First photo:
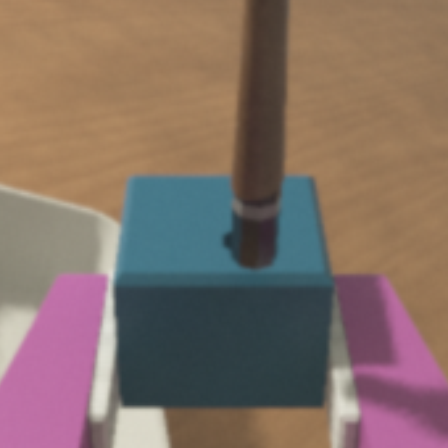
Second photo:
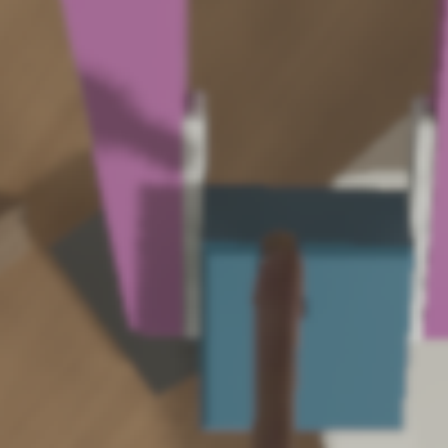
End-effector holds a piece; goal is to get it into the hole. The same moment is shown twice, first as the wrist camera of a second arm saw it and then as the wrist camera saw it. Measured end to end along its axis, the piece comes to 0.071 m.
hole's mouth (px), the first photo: [245, 240]
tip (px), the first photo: [254, 257]
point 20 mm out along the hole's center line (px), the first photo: [248, 74]
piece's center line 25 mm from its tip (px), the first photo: [265, 26]
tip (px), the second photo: [279, 250]
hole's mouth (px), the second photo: [283, 307]
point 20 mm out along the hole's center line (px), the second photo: [284, 394]
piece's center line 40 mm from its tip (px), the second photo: [273, 428]
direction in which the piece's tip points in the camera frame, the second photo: [0.02, -0.48, 0.88]
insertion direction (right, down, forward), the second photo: [0.00, -0.50, 0.86]
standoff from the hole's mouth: 3.4 mm
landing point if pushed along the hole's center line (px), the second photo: [279, 237]
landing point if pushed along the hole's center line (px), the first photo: [253, 284]
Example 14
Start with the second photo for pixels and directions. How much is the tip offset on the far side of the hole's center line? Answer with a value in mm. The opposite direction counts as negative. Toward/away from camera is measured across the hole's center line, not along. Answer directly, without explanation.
-8.4
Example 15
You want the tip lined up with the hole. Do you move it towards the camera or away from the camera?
away
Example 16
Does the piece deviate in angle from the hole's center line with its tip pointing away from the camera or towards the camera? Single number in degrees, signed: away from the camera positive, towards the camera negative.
+1
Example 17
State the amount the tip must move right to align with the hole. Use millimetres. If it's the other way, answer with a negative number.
+0.4
